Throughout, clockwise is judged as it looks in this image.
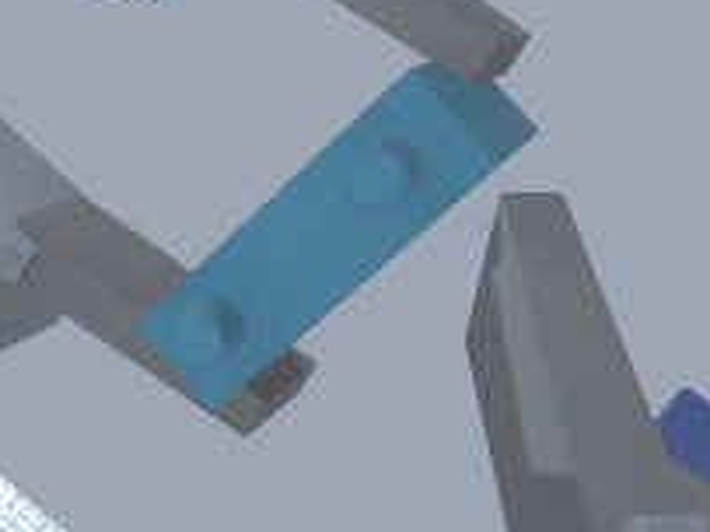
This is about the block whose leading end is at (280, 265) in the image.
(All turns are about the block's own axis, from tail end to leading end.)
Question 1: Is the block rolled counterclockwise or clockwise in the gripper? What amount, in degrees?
15° clockwise
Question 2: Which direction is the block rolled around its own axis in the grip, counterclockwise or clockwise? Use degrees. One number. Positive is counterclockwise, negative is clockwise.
-15
